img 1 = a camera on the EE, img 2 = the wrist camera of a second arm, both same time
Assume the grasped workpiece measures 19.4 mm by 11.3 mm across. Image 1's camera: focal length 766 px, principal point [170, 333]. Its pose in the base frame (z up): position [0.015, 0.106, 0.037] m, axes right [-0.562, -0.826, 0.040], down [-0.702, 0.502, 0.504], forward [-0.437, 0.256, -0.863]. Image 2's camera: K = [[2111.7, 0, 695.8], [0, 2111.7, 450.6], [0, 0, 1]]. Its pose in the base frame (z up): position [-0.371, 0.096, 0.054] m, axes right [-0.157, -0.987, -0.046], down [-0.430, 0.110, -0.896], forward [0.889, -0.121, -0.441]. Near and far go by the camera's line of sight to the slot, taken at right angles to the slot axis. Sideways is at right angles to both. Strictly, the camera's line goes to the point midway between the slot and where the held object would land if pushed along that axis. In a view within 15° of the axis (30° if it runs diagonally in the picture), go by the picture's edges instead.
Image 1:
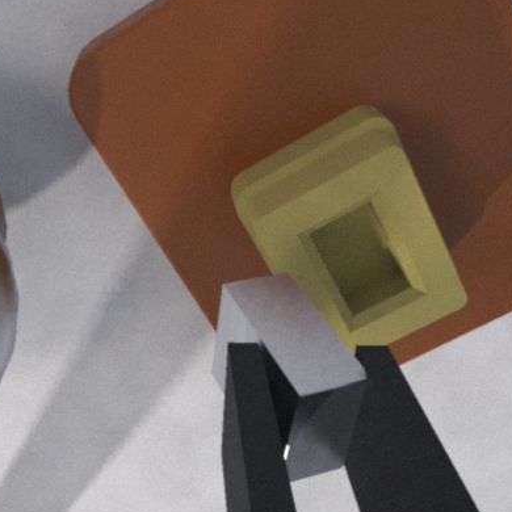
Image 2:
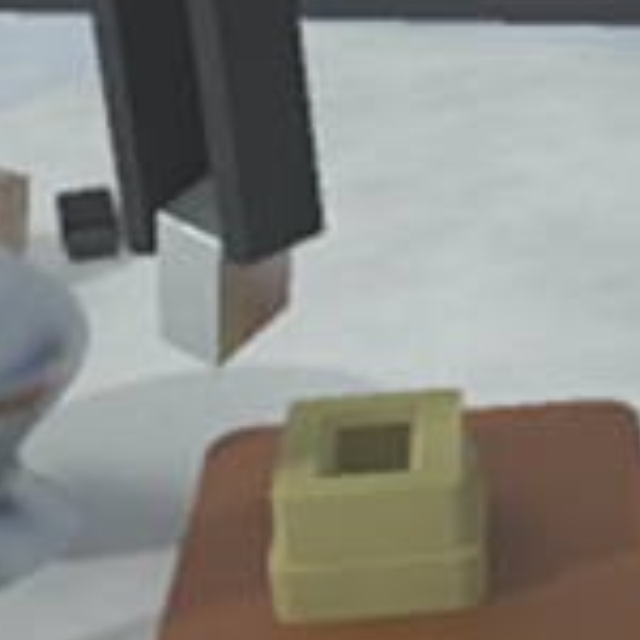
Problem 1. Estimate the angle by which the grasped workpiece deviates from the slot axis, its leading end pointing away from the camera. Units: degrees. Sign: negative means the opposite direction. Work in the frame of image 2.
20
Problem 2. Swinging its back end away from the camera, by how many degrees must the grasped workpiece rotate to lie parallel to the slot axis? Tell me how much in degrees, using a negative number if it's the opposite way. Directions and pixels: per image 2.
20
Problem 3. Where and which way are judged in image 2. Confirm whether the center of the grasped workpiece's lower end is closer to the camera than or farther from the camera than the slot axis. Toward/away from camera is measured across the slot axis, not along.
Farther
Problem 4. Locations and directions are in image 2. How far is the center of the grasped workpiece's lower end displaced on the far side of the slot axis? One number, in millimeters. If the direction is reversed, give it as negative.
13
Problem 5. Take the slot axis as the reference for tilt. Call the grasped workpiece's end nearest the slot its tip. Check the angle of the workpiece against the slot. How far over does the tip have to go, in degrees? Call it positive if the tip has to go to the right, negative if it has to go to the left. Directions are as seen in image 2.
+8°
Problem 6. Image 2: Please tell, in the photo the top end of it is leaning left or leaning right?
right
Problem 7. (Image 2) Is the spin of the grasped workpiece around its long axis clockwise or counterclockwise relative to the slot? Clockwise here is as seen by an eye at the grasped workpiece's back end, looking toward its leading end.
Clockwise
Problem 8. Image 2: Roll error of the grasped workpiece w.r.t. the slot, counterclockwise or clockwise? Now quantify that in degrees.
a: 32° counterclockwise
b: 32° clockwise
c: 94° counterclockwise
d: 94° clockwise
b
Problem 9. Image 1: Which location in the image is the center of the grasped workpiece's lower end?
[247, 323]
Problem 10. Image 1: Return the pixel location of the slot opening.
[364, 265]
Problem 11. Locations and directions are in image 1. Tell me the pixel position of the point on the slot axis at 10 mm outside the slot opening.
[378, 289]
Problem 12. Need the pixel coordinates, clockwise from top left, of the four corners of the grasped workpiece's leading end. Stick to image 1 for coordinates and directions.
[222, 283], [286, 271], [269, 359], [210, 372]
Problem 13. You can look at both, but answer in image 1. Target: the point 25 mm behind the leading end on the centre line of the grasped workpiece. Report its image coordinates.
[320, 430]
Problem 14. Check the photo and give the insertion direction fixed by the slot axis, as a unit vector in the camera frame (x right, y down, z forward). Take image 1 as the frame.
[-0.04, -0.50, 0.86]
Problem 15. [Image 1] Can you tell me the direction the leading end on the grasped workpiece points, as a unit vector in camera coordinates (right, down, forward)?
[-0.35, -0.63, 0.69]
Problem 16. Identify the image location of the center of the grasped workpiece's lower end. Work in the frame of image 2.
[225, 323]
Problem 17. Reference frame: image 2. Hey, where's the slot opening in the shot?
[371, 440]
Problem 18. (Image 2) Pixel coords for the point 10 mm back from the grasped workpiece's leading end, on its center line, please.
[226, 276]
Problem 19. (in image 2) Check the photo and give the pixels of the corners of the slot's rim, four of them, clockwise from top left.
[335, 416], [411, 410], [408, 465], [327, 472]
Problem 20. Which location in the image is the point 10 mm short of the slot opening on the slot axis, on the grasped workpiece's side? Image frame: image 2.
[363, 384]
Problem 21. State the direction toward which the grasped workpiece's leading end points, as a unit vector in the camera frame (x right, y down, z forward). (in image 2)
[-0.16, 0.71, 0.69]
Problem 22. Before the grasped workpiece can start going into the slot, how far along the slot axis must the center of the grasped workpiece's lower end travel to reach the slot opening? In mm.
18 mm
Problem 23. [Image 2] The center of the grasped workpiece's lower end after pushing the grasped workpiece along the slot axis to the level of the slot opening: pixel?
[241, 423]
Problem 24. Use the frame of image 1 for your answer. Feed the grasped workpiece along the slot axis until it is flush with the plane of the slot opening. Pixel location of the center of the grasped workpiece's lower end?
[235, 276]
